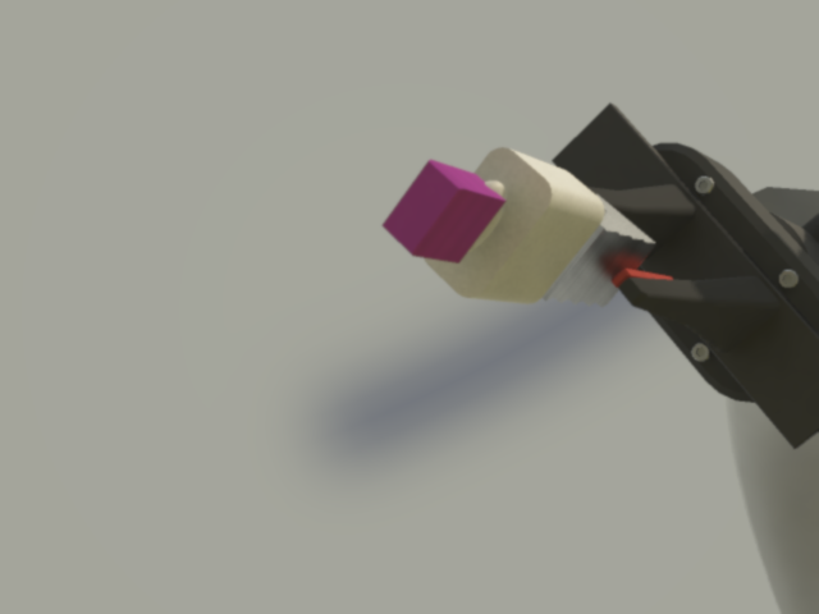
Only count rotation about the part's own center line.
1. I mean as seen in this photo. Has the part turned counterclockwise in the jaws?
yes
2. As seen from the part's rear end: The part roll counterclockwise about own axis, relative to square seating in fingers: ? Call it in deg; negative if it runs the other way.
-9
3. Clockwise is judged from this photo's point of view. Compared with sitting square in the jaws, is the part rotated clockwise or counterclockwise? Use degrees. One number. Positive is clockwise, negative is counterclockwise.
-9
